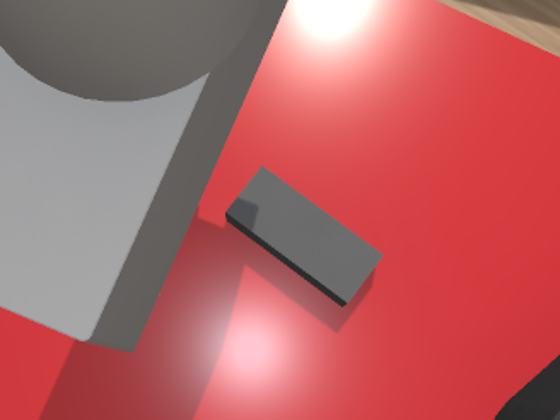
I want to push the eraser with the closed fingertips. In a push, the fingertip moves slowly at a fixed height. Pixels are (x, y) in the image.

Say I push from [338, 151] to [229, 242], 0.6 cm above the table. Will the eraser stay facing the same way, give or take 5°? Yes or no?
No
